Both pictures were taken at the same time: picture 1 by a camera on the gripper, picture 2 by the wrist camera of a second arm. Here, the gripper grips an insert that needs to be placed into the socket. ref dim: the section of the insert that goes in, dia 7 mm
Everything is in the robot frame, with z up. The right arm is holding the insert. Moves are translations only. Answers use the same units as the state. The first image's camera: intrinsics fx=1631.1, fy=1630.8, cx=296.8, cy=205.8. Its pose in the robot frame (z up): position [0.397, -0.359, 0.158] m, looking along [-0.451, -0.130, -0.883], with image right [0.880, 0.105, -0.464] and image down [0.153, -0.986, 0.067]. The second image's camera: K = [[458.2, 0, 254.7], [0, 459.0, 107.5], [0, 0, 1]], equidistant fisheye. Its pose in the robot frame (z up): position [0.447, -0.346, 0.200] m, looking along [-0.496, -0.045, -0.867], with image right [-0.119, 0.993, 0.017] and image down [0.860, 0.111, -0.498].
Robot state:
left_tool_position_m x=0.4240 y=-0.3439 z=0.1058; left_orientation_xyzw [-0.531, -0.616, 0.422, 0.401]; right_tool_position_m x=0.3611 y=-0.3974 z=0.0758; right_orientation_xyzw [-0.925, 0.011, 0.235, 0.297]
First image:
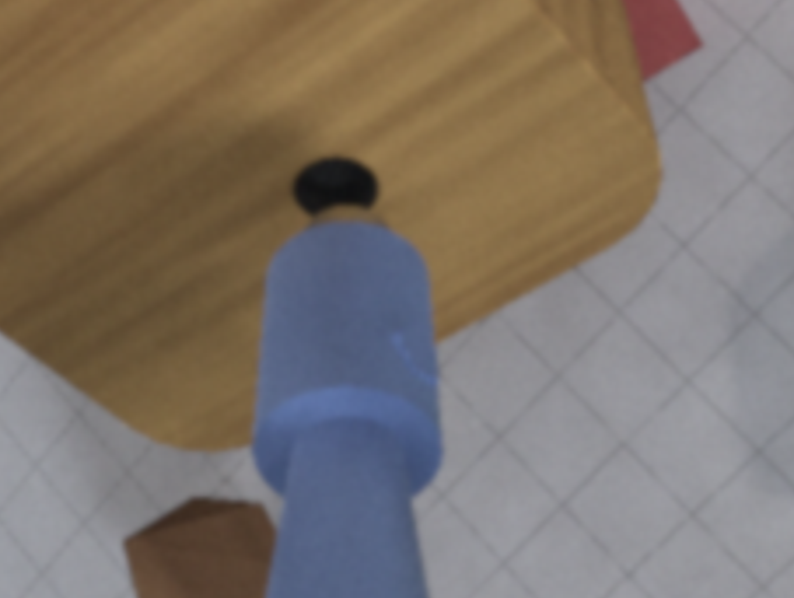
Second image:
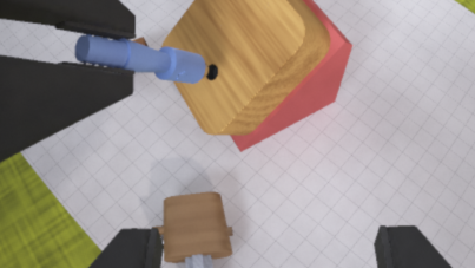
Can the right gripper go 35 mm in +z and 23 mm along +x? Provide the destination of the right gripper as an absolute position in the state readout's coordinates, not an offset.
x=0.3841 y=-0.3974 z=0.1108
